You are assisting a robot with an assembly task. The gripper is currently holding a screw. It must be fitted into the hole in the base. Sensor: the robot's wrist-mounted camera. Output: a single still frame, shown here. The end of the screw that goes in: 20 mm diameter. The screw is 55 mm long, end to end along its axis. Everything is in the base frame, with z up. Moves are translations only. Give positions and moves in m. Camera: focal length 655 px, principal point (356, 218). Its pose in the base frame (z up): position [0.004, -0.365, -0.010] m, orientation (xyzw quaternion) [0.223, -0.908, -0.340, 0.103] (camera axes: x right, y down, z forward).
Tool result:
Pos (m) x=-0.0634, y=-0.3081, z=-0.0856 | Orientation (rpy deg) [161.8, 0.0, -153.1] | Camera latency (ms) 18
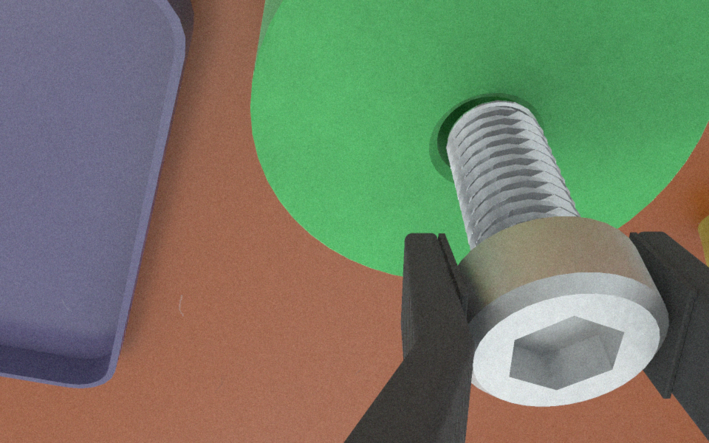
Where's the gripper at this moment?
x=-0.0634, y=-0.3081, z=-0.0856

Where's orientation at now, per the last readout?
[161.8, 0.0, -153.1]

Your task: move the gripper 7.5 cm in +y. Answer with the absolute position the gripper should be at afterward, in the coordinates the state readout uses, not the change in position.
x=-0.0634, y=-0.2331, z=-0.0856
